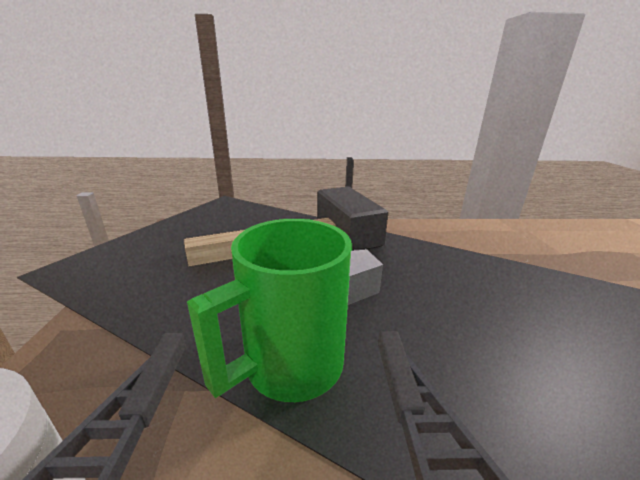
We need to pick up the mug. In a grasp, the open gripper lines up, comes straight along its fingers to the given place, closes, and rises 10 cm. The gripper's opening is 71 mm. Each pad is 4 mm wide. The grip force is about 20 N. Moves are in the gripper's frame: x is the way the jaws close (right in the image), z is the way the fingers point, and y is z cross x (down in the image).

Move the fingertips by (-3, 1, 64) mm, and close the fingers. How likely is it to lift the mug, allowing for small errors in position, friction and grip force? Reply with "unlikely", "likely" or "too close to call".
too close to call

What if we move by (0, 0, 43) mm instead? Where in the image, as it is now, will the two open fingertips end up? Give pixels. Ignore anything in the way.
(216, 275) and (361, 274)

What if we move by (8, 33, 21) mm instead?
(231, 359) and (380, 357)

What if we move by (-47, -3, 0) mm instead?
(49, 335) and (249, 333)

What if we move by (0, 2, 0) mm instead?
(186, 344) and (377, 342)

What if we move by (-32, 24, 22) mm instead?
(141, 343) and (295, 342)

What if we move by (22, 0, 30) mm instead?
(257, 290) and (412, 289)

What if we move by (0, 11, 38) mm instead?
(216, 300) and (361, 299)

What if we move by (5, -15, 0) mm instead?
(192, 306) and (396, 305)
